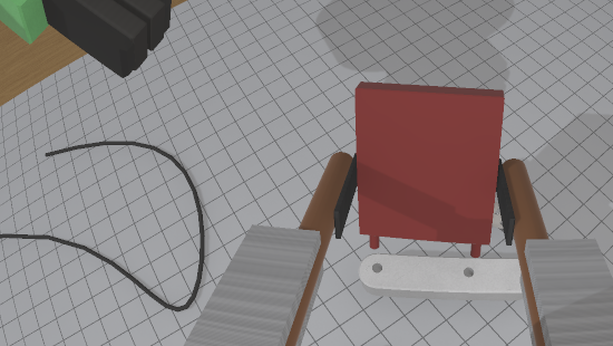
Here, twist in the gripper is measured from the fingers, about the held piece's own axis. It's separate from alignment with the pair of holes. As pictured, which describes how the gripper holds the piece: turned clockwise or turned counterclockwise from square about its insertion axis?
It's held turned clockwise from square.
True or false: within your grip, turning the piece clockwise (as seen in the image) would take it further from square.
True
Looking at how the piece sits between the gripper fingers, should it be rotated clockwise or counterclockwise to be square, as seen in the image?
Counterclockwise
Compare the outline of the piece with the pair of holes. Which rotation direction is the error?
Clockwise
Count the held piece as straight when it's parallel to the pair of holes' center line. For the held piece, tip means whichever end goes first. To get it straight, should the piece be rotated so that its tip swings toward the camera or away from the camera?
Away from the camera
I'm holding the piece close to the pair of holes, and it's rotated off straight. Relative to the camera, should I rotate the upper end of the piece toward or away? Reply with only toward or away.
toward
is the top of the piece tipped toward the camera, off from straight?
no
